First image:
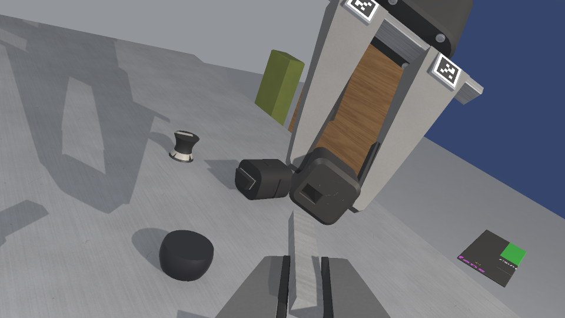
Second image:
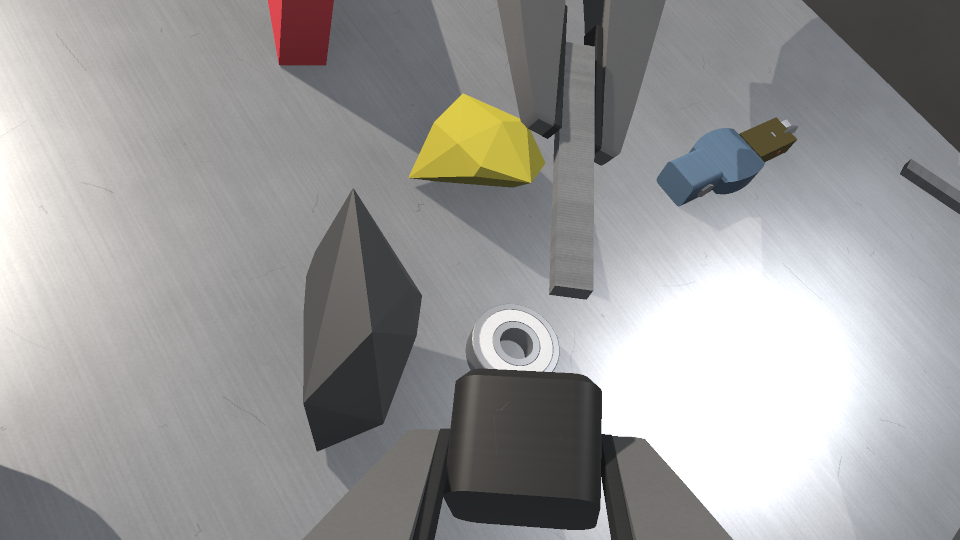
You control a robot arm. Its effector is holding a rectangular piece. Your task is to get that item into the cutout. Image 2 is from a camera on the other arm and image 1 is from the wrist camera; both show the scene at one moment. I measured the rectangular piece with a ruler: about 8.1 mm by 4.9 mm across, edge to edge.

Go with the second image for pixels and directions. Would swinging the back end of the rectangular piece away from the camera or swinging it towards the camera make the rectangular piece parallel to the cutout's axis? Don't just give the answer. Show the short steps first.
Tip at (570, 292)
50 mm back along its center line: (574, 98)
If it were straight, that would be at (577, 106)
The difference has a component of 8.6 px towards the camera
At about 2.87 px/mm, that's 8.6 / 2.87 = 3.0 mm
Its back end leans asin(3.0 / 50) = 3° that way, so its tip points away from the camera
=> away
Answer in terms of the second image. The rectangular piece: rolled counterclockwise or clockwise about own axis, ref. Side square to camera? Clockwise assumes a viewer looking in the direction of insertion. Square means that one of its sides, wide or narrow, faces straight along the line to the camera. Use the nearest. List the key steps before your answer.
Across its tip, its midline runs from (551, 290) to (589, 295)
Square to the camera, that would run from (551, 292) to (590, 293)
So it's rolled about 15° counterclockwise
=> counterclockwise
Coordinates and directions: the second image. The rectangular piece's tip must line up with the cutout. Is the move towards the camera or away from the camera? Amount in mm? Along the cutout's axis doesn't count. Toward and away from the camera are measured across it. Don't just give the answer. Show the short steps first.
The second image: tip at (570, 292), cutout at (554, 400)
The first image: tip at (300, 219), cutout at (311, 193)
Let g be the gap along the axis, d the offset away from the second image's camera, and s the offset to the right in the second image
s ≈ 2.4 mm
In the second image it looks 22.1 mm out along the axis: 0.94 g - 0.34 d = 22.1
In the first image it looks 9.6 mm out along the axis: 0.34 g + 0.73 d - 0.59 s = 9.6
Solving: g = 24.8 mm, d = 3.5 mm
=> 3.5 mm towards
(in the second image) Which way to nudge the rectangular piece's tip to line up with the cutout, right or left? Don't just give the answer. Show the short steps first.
Tip at (570, 292), cutout at (554, 400)
Gap along the axis ≈ 24.8 mm
Pushed straight in, it lands at (566, 407)
Its miss has a component of 12.7 px right
Scale that way ≈ 5.31 px/mm
Offset = 12.7 / 5.31 = 2.4 mm
=> left
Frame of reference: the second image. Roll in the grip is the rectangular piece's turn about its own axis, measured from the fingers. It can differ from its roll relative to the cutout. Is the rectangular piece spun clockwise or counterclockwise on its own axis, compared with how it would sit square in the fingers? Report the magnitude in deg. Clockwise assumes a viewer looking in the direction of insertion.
23 degrees clockwise
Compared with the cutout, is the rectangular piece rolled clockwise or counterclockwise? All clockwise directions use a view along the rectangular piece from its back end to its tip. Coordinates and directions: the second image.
counterclockwise
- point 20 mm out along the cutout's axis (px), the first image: (311, 211)
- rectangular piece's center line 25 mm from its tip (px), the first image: (302, 245)
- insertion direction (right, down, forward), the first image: [0.06, -0.27, 0.96]
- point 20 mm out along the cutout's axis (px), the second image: (558, 305)
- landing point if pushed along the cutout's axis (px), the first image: (301, 196)
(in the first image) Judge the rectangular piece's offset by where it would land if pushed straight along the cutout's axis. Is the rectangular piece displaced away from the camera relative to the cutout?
Yes
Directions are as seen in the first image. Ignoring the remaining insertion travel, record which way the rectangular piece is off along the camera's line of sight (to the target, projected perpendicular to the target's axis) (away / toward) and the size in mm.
Away, 1.4 mm
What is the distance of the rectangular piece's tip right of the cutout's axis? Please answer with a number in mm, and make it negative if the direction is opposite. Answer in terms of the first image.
-4.1
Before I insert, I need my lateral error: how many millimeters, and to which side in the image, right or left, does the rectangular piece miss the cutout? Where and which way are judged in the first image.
4.1 mm, left
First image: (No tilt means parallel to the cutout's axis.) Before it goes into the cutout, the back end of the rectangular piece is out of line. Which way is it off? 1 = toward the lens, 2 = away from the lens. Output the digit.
1
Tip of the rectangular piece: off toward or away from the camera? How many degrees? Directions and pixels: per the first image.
Away, 2°
